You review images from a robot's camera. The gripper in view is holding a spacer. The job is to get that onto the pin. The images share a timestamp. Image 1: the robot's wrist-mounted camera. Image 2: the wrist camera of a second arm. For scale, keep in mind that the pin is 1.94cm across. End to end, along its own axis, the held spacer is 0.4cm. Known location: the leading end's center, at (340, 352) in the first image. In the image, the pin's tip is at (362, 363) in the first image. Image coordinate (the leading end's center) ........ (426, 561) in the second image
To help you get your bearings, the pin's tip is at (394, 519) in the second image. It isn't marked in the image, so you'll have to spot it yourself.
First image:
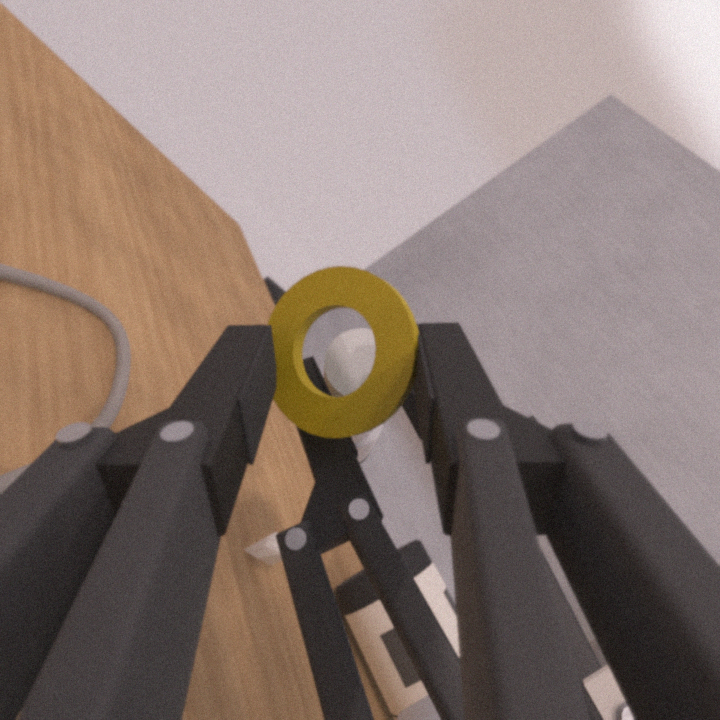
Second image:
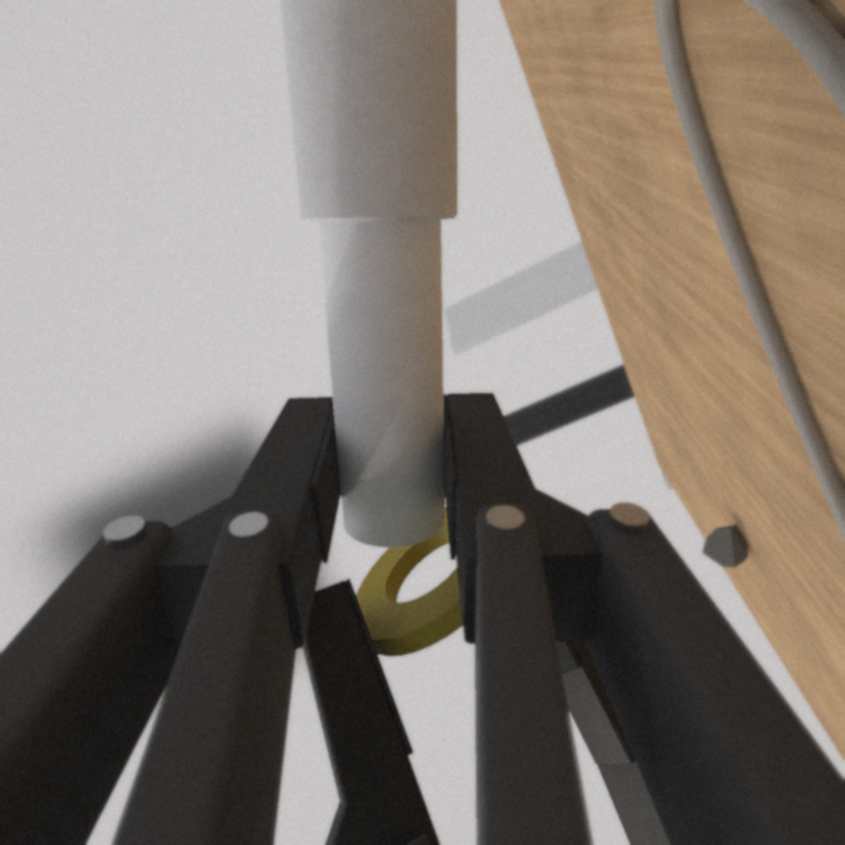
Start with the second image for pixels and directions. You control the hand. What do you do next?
Tilt the spacer's tail end 33.5° left and 3.9° farther from the camera, pivoting on its leading end. Move the spacer 6.0 mm left and 0.9 mm closer to the camera. Then guide it straight on.
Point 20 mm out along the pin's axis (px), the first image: (370, 330)
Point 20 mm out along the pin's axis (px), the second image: (398, 605)
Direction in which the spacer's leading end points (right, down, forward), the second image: [-0.57, -0.78, -0.25]
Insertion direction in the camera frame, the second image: [-0.02, -0.94, -0.35]
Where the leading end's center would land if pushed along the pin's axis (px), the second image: (425, 515)
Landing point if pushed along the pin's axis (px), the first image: (339, 368)
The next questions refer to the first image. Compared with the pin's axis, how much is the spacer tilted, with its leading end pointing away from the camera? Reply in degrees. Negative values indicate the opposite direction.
22.0
